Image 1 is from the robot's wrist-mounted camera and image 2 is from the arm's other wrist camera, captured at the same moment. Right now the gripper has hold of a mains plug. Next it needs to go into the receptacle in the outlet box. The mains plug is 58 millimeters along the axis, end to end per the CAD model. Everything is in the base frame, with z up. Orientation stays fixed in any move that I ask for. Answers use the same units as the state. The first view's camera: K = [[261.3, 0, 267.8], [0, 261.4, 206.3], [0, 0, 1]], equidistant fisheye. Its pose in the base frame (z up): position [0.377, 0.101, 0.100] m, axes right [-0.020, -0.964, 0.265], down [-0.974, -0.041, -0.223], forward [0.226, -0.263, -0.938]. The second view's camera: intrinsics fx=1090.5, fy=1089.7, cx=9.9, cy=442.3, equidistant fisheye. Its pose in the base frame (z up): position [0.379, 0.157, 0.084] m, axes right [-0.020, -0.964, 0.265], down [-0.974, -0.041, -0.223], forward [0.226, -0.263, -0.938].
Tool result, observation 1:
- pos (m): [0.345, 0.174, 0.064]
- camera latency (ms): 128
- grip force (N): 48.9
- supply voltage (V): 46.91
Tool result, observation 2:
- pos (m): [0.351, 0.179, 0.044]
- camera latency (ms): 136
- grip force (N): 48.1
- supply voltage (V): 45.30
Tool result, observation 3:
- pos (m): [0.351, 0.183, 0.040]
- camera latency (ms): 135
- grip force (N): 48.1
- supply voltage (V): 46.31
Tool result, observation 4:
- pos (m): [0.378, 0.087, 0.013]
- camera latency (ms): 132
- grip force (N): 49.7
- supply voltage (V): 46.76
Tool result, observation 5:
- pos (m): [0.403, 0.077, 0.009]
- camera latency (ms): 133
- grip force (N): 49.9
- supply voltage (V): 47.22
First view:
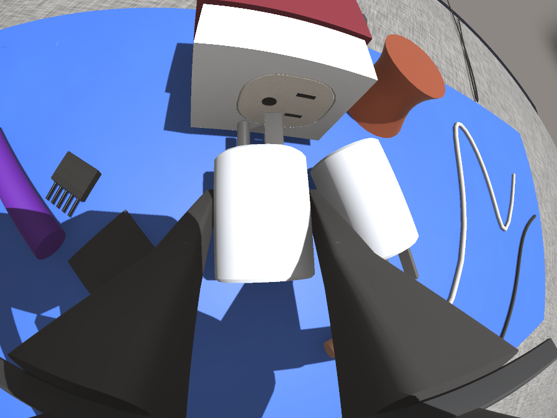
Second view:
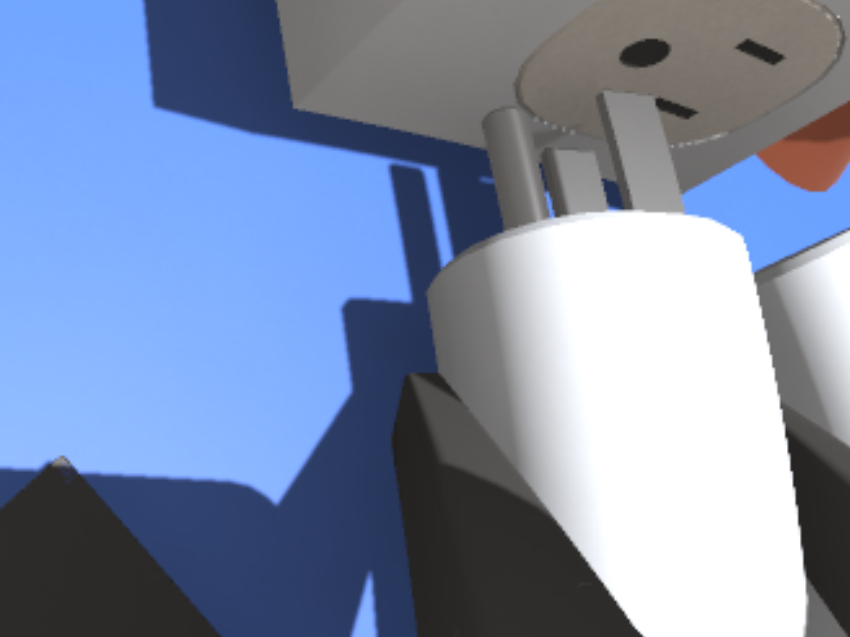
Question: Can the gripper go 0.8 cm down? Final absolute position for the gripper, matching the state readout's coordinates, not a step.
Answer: [0.403, 0.077, 0.001]
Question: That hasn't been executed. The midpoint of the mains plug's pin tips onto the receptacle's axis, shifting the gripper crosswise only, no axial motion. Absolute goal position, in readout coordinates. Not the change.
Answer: [0.403, 0.071, 0.023]
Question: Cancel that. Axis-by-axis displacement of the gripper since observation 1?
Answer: [0.058, -0.097, -0.055]
